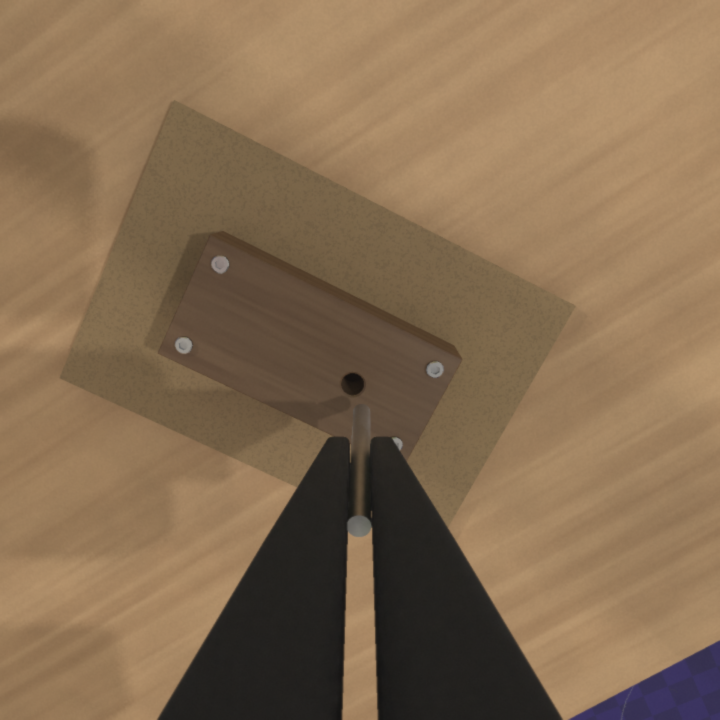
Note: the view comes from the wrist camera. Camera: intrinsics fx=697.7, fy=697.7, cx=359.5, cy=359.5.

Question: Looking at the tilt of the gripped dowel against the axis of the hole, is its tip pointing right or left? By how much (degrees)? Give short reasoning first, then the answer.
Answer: Tip at (361, 411)
50 mm back along its center line: (359, 512)
If it were straight, that would be at (362, 495)
The difference has a component of 2.7 px left
At about 5.47 px/mm, that's 2.7 / 5.47 = 0.5 mm
Its rear end leans asin(0.5 / 50) = 1° that way, so its tip points right
Answer: right, 1°
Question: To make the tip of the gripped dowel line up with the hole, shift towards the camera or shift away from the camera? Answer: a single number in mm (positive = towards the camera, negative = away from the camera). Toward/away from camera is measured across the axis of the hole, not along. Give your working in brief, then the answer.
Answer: Tip at (361, 411), hole at (352, 384)
Gap along the axis ≈ 10.6 mm
Pushed straight in, it lands at (361, 399)
Its miss has a component of 14.9 px away from the camera
Scale that way ≈ 3.61 px/mm
Offset = 14.9 / 3.61 = 4.1 mm
Answer: 4.1
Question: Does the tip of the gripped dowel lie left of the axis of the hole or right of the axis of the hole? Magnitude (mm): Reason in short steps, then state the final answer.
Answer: Tip at (361, 411), hole at (352, 384)
Gap along the axis ≈ 10.6 mm
Pushed straight in, it lands at (361, 399)
Its miss has a component of 9.2 px right
Scale that way ≈ 3.76 px/mm
Offset = 9.2 / 3.76 = 2.4 mm
Answer: right, 2.4 mm
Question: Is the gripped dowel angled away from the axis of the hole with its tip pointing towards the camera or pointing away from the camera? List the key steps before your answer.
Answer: Tip at (361, 411)
50 mm back along its center line: (359, 512)
If it were straight, that would be at (362, 495)
The difference has a component of 16.6 px away from the camera
At about 5.05 px/mm, that's 16.6 / 5.05 = 3.3 mm
Its rear end leans asin(3.3 / 50) = 4° that way, so its tip points towards the camera
Answer: towards
